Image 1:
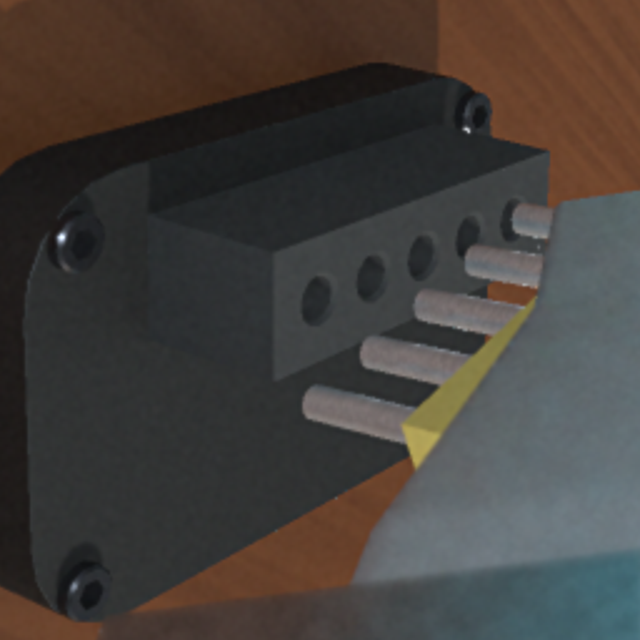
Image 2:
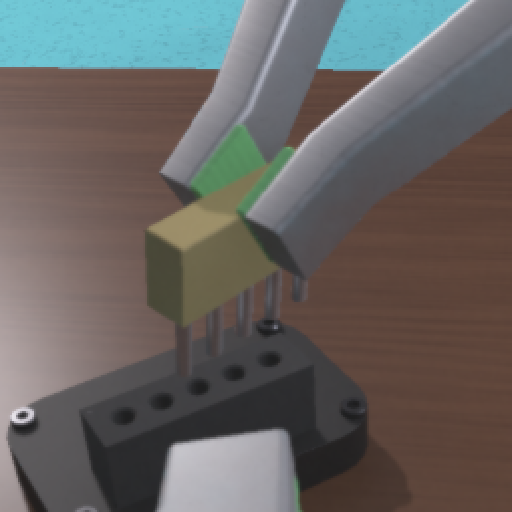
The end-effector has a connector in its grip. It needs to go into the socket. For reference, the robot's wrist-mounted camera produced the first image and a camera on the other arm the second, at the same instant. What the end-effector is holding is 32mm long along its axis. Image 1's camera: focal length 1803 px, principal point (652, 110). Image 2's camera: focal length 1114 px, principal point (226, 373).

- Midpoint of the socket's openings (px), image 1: (424, 255)
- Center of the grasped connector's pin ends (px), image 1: (425, 304)
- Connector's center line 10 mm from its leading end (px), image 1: (506, 320)
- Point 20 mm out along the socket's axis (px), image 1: (586, 301)
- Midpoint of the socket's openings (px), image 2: (198, 386)
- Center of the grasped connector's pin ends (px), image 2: (243, 332)
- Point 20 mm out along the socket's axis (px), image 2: (188, 301)
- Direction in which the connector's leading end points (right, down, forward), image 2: [-0.02, 0.75, 0.66]
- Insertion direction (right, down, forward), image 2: [0.08, 0.79, 0.61]
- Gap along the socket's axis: 9 mm
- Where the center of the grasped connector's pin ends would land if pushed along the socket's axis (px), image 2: (246, 368)
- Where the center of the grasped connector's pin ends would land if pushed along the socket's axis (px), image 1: (355, 283)

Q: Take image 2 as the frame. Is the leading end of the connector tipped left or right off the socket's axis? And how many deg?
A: Left, 5°

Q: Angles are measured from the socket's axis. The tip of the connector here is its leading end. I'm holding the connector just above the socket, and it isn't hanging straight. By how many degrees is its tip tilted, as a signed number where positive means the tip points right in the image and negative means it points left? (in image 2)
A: -5°

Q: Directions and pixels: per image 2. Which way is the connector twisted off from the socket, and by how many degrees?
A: Counterclockwise, 18°

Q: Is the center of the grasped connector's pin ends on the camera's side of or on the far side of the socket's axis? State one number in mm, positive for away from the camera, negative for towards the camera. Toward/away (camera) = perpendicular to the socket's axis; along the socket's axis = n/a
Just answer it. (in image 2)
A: 4

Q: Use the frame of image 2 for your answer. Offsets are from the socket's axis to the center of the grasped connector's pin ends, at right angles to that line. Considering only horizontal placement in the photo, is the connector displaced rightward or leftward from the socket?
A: It's displaced rightward.

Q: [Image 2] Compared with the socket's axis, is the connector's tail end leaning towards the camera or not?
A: Yes

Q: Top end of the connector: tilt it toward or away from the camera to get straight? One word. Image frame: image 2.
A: away

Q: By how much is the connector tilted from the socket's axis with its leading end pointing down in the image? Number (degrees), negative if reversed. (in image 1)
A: 4
